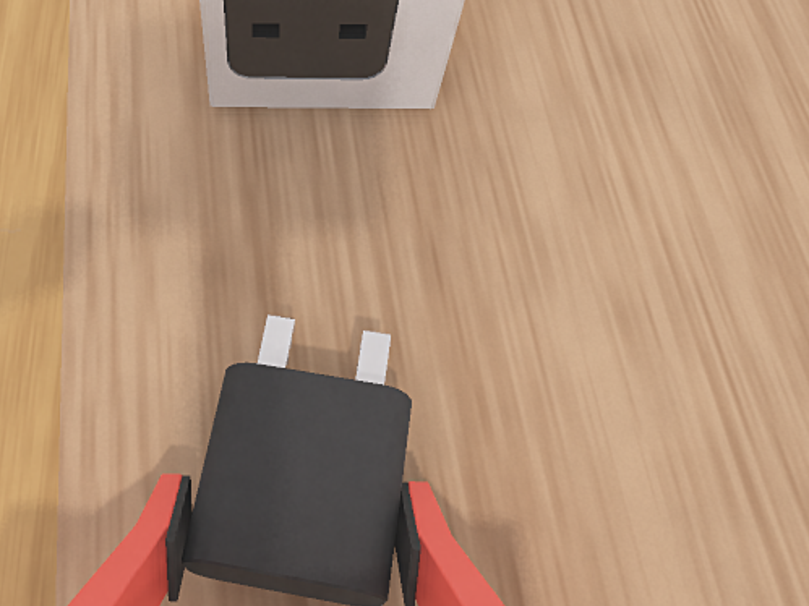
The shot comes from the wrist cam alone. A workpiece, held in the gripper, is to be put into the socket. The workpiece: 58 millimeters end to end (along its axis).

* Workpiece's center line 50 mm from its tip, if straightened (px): (335, 549)
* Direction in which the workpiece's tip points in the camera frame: [0.18, -0.89, 0.42]
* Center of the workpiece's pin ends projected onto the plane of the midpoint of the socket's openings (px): (321, 72)
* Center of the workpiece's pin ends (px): (328, 327)
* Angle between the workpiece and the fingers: 42°
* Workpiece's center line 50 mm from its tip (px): (290, 544)
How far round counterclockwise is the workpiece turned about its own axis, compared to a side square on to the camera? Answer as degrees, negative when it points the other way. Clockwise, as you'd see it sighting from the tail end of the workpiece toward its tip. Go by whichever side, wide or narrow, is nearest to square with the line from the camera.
2
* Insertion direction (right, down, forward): [0.00, -0.91, 0.41]
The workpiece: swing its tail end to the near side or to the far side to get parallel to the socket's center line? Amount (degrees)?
Far side, 1°
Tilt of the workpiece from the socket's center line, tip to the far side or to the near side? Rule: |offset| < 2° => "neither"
neither
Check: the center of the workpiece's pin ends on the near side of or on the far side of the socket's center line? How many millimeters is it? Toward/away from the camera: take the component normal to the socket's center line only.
Far side, 14.7 mm
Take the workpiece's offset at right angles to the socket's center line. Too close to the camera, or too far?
Too far.
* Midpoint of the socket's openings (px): (309, 31)
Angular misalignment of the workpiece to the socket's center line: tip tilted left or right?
Right
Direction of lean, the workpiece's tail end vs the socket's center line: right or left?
Left
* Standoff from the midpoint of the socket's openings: 75.6 mm
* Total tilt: 11°
